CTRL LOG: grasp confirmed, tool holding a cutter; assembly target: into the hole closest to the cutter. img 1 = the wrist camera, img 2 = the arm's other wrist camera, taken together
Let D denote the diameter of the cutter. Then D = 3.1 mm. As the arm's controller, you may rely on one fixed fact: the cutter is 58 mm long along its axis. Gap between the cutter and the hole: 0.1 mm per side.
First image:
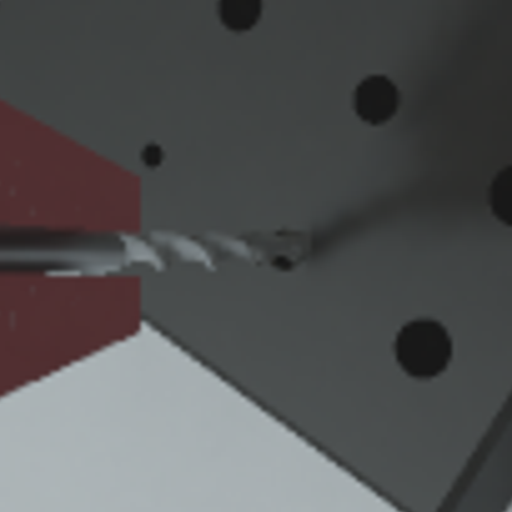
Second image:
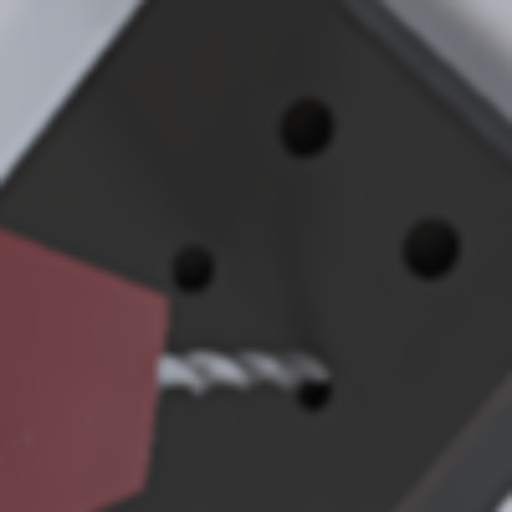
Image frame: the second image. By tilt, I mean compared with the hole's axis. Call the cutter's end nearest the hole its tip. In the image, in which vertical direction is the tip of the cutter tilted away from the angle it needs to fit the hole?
Up
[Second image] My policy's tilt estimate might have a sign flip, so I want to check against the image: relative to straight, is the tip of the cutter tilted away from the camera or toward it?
The tip is tilted away from the camera.
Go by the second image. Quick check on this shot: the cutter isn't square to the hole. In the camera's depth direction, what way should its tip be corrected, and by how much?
Toward the camera, 2°
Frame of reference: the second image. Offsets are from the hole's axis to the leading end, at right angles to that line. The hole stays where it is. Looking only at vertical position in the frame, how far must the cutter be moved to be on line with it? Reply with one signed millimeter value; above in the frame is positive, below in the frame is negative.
-2.0 mm
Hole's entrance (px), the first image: [284, 250]
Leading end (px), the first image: [303, 248]
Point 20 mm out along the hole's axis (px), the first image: [187, 244]
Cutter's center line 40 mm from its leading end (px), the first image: [53, 253]
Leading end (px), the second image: [313, 368]
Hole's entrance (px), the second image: [312, 392]
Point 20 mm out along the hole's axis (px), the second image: [198, 377]
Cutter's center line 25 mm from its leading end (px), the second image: [173, 374]
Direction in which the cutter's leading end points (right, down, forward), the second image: [0.32, -0.01, 0.95]
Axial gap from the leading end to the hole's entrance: 0.3 mm
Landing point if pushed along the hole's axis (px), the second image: [315, 369]
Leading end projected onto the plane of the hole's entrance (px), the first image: [304, 248]
